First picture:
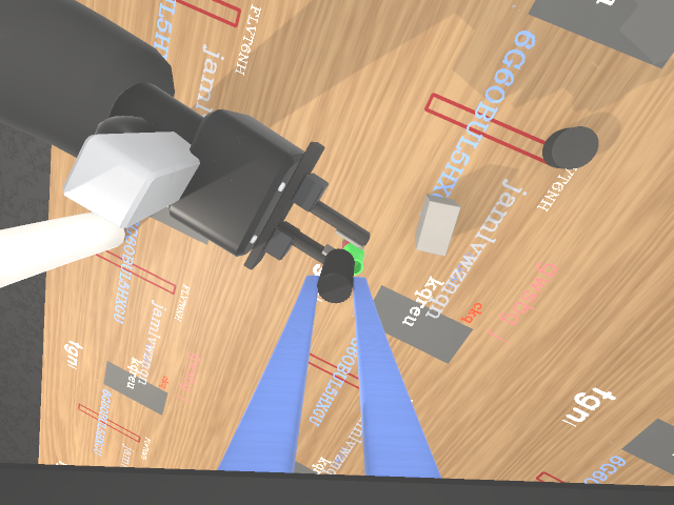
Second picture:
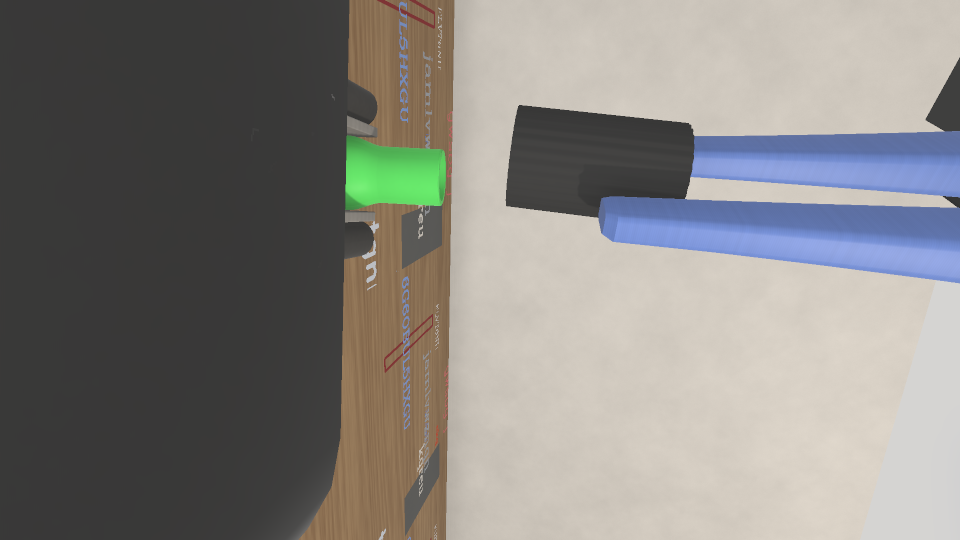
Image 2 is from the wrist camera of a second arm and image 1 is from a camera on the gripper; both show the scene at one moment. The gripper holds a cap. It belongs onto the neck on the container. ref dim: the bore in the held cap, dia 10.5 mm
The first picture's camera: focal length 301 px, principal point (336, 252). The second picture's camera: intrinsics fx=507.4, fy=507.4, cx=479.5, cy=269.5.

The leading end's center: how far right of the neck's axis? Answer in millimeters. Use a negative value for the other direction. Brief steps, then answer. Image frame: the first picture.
Leading end at (339, 262), neck at (354, 267)
Gap along the axis ≈ 12.5 mm
Pushed straight on, it lands at (339, 252)
Its miss has a component of 14.1 px left
Scale that way ≈ 1.82 px/mm
Offset = 14.1 / 1.82 = 7.7 mm
Answer: -7.7
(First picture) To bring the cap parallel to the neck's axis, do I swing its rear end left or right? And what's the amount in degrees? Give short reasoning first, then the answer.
Leading end at (339, 262)
20 mm back along its center line: (335, 282)
If it were straight, that would be at (339, 281)
The difference has a component of 3.8 px left
At about 2.24 px/mm, that's 3.8 / 2.24 = 1.7 mm
Its rear end leans asin(1.7 / 20) = 5° that way, so its leading end points right
Answer: Right, 5 degrees
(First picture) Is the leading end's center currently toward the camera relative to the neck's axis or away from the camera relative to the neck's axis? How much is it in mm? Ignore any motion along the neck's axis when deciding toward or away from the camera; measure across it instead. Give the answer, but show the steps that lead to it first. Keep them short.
The first picture: leading end at (339, 262), neck at (354, 267)
The second picture: leading end at (512, 156), neck at (442, 178)
Let g be the gap along the axis, d the offset away from the first picture's camera, and s the offset to the right in the first picture
s ≈ -7.8 mm
In the first picture it looks -3.1 mm out along the axis: 0.44 g + 0.89 d + 0.05 s = -3.1
In the second picture it looks 10.8 mm out along the axis: 0.99 g + 0.07 d + 0.11 s = 10.8
Solving: g = 12.4 mm, d = -9.2 mm
Answer: Toward, 9.2 mm
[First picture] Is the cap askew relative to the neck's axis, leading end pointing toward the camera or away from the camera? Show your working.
Leading end at (339, 262)
20 mm back along its center line: (335, 282)
If it were straight, that would be at (339, 281)
The difference has a component of 1.2 px away from the camera
At about 1.96 px/mm, that's 1.2 / 1.96 = 0.6 mm
Its rear end leans asin(0.6 / 20) = 2° that way, so its leading end points toward the camera
Answer: Toward
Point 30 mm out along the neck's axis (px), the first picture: (356, 295)
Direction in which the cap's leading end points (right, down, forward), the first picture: [0.10, -0.43, 0.90]
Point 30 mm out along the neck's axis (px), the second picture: (610, 186)
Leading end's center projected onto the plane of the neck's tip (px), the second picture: (433, 152)
